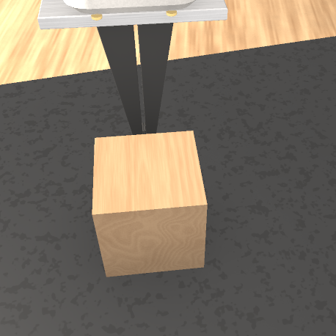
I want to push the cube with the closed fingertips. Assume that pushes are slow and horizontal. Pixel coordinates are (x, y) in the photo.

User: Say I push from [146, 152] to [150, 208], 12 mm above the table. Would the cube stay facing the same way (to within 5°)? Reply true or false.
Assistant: true
